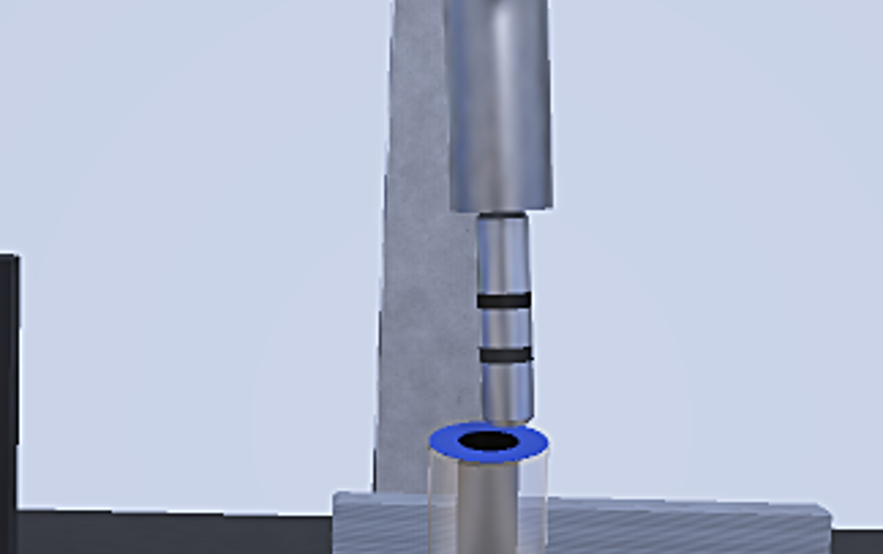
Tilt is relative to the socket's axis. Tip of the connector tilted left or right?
Right
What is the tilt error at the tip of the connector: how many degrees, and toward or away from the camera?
10° toward the camera
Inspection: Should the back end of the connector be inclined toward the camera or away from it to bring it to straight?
The back end should be inclined 10° toward the camera.
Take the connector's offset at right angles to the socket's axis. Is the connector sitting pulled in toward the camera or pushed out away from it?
Pulled in toward the camera, 4.1 mm.
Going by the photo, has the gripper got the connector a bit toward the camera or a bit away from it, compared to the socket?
A bit toward the camera, 4.1 mm.
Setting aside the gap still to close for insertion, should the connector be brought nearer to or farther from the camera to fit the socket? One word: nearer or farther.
farther
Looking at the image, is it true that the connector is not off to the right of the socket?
No
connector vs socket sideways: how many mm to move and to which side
1.3 mm, left
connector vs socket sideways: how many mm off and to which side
1.3 mm, right
